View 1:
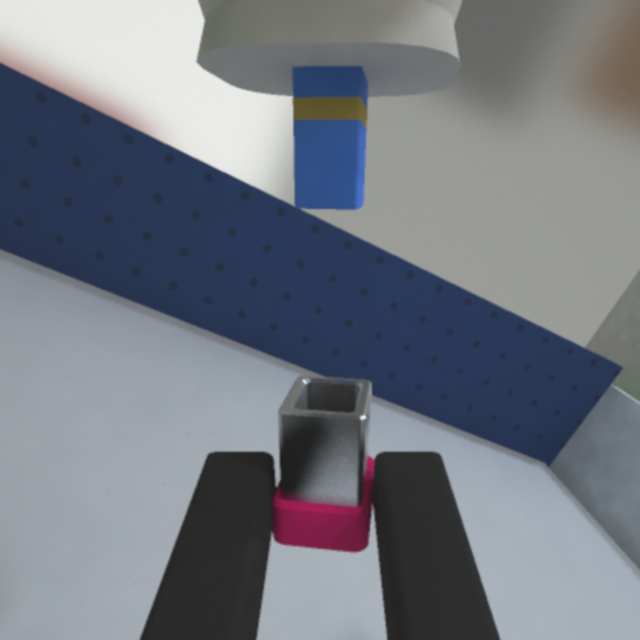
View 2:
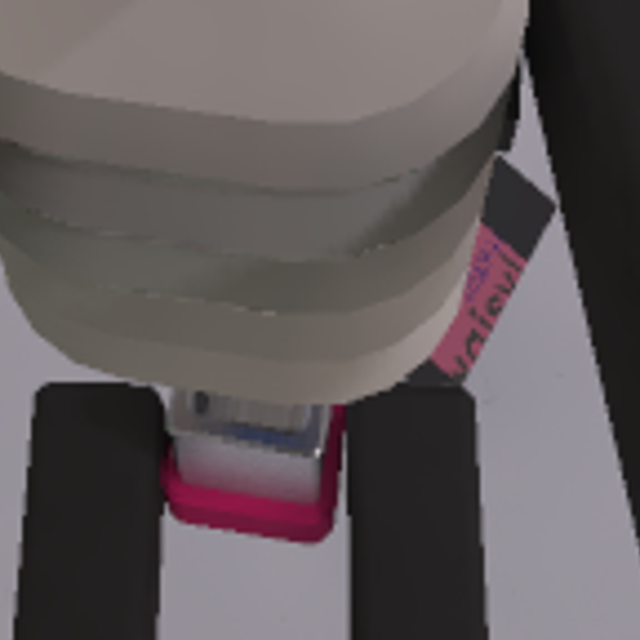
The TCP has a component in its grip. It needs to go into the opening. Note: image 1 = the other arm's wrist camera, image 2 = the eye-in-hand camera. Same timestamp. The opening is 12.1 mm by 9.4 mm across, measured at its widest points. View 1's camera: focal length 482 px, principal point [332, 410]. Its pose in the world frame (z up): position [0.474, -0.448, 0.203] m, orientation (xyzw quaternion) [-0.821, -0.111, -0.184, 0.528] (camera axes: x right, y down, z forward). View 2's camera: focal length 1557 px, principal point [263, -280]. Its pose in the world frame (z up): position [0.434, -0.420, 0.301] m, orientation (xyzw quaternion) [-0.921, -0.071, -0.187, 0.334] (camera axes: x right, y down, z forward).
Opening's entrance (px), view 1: [328, 393]
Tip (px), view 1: [331, 207]
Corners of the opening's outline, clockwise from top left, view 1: [306, 378], [360, 382], [353, 411], [291, 407]
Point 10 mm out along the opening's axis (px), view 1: [329, 333]
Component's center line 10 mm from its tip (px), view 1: [332, 121]
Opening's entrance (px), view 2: [257, 346]
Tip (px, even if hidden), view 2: [250, 242]
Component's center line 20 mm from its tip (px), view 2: [243, 117]
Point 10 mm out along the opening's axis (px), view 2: [255, 305]
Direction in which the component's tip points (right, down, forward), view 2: [0.01, 0.64, 0.77]
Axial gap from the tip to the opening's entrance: 0.028 m
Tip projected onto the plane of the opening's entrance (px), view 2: [257, 368]
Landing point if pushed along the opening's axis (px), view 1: [328, 398]
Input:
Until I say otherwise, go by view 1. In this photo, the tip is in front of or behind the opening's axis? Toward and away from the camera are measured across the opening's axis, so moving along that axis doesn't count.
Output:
In front
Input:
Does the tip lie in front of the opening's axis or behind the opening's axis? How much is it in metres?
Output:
In front, 0.002 m
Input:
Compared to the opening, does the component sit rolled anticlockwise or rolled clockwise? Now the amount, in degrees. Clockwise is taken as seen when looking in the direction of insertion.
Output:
0°
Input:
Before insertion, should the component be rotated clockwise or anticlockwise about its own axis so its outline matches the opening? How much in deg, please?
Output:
0°
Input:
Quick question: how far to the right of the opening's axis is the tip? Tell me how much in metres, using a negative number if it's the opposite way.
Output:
0.000
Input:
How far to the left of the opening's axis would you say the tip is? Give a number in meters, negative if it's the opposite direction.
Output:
0.000
